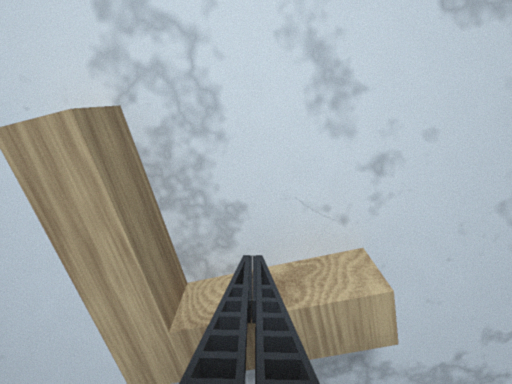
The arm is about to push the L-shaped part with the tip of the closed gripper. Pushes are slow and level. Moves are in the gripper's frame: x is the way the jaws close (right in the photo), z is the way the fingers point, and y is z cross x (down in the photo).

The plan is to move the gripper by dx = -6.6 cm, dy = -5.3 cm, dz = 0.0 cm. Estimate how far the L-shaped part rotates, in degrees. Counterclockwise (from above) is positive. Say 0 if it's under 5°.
14

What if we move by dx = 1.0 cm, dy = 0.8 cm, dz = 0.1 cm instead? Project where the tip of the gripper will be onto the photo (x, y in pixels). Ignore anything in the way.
(276, 280)

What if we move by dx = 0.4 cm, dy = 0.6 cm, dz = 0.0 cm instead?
(261, 276)
